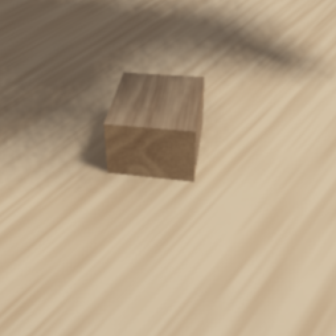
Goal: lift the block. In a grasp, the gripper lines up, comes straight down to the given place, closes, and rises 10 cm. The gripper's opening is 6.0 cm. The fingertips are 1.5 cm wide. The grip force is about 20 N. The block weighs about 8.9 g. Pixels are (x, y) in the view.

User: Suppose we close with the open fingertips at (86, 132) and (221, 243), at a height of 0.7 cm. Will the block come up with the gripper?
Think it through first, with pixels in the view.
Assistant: Way in: clear.
The fingers overlap it by 1.2 cm from their tips.
They meet a corner or a slope.
That's too steep for friction to hold.
Answer: No.
